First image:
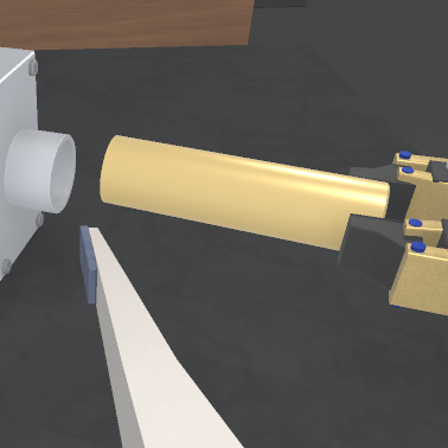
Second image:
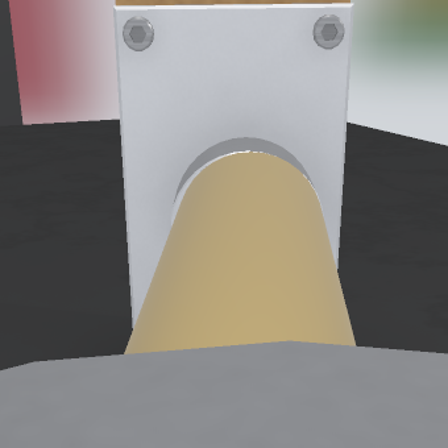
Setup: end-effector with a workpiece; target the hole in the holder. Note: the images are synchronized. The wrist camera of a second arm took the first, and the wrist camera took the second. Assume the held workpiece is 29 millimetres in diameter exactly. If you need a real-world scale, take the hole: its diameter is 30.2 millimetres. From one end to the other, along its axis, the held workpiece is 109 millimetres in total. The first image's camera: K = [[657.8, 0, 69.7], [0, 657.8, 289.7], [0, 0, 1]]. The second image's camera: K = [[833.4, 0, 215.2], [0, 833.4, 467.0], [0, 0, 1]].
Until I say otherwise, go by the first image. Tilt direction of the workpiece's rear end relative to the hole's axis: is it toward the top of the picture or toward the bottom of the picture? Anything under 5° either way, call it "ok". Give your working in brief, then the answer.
Leading end at (111, 169)
50 mm back along its center line: (226, 191)
If it were straight, that would be at (227, 187)
The difference has a component of 4.0 px toward the bottom of the picture
At about 2.47 px/mm, that's 4.0 / 2.47 = 1.6 mm
Its rear end leans asin(1.6 / 50) = 2° that way, so its leading end points toward the top of the picture
Final answer: ok
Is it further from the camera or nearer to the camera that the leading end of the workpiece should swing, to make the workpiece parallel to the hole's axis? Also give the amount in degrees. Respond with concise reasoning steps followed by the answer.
If it were straight, the workpiece would be seen about 76° from end-on
It's seen about 75° from end-on
Its rear end leans 76 - 75 = 1° nearer to the camera, so its leading end points further from the camera
Final answer: Nearer, 1°
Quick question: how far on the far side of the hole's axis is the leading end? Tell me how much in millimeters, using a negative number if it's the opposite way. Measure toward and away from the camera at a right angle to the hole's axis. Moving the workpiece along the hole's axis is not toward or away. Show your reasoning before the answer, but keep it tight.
The first image: leading end at (111, 169), hole at (63, 174)
The second image: leading end at (249, 228), hole at (246, 234)
Let g be the gap along the axis, d the offset away from the first image's camera, and s the offset downward in the first image
s ≈ -5.6 mm
In the first image it looks 20.0 mm out along the axis: 0.95 g + 0.3 d = 20.0
In the second image it looks 0.6 mm across the axis (right is positive): 0.82 d - 0.57 s = 0.6
Solving: g = 22.1 mm, d = -3.2 mm
Final answer: -3.2
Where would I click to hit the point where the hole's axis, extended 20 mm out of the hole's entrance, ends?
(106, 181)
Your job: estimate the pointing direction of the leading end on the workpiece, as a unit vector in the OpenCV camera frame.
[-0.93, -0.23, 0.28]
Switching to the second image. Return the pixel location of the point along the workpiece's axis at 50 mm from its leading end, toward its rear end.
(244, 315)
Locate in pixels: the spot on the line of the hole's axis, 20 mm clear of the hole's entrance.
(249, 258)
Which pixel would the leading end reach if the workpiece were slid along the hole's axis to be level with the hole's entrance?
(247, 204)
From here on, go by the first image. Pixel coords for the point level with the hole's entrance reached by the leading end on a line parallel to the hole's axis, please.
(63, 161)
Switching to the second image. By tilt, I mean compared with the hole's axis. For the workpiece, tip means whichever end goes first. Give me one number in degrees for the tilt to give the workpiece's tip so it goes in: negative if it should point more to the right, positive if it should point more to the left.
+2°
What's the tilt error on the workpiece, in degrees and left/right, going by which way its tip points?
2° right
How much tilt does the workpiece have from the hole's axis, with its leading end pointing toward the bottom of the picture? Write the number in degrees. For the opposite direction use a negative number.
-1
